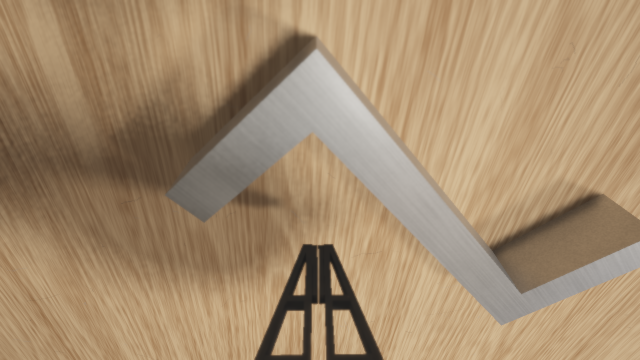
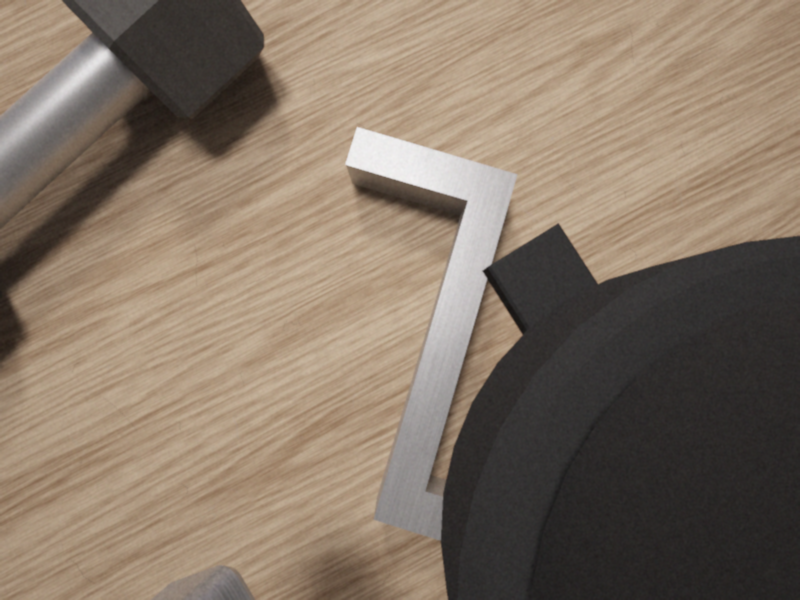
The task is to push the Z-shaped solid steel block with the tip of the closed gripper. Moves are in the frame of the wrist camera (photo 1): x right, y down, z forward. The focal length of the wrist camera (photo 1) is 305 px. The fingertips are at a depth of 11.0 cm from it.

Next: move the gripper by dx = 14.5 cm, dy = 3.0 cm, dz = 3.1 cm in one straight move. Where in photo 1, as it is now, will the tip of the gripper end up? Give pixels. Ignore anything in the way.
(632, 298)

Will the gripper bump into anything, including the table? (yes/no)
yes

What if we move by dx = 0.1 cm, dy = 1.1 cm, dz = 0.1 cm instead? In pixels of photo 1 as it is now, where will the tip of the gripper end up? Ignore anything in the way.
(319, 276)

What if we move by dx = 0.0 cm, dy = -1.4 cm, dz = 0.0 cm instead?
(317, 209)

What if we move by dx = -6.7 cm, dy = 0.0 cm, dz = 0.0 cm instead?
(131, 248)

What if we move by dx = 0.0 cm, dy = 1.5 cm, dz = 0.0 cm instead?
(317, 290)

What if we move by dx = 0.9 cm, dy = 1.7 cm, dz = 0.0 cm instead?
(341, 296)

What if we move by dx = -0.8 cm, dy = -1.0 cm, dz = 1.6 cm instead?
(299, 215)
